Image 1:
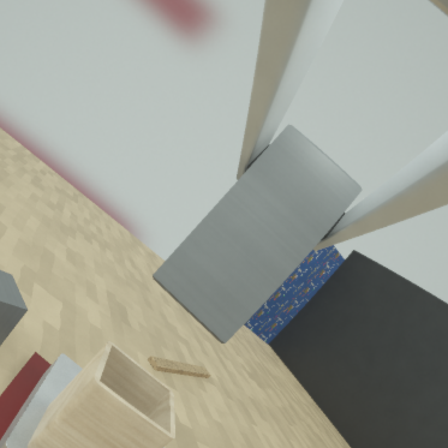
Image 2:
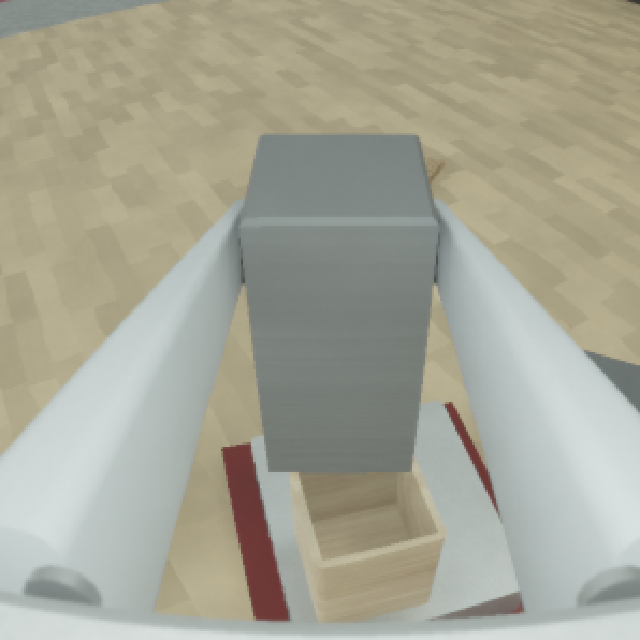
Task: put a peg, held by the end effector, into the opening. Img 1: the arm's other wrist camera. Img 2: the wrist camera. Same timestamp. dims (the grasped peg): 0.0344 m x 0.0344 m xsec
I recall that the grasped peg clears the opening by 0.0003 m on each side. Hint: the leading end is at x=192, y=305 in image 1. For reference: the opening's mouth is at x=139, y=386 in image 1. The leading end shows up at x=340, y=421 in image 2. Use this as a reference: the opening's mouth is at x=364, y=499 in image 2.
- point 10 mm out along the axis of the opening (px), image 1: x=154, y=371
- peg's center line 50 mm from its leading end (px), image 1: x=280, y=209
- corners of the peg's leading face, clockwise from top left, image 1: x=153, y=279, x=169, y=275, x=224, y=327, x=220, y=343
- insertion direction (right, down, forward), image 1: [-0.66, 0.74, 0.14]
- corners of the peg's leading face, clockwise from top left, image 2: x=281, y=376, x=398, y=376, x=406, y=471, x=273, y=471
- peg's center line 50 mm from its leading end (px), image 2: x=339, y=269
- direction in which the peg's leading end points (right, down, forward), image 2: [0.00, 0.83, 0.55]
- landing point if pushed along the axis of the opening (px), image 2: x=340, y=505
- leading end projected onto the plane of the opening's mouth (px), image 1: x=124, y=375

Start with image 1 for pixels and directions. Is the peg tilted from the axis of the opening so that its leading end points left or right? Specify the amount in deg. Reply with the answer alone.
0°

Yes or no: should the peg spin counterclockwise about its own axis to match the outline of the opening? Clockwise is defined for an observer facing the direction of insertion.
yes

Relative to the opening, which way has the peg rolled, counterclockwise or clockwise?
clockwise
